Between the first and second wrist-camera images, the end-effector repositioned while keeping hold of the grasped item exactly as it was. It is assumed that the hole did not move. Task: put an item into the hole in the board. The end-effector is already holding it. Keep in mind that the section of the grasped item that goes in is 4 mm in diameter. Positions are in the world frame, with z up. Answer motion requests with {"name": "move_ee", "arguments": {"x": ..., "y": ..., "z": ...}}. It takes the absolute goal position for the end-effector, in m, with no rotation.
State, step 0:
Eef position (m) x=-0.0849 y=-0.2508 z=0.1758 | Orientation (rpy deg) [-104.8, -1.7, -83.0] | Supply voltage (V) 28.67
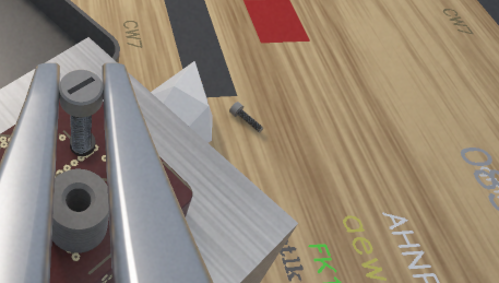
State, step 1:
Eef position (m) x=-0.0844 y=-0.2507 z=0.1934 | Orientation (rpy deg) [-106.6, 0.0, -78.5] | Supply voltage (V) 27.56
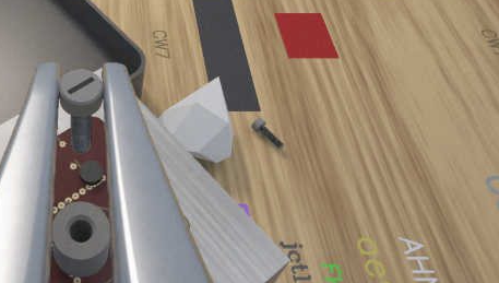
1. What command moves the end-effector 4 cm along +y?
{"name": "move_ee", "arguments": {"x": -0.0844, "y": -0.2107, "z": 0.1934}}
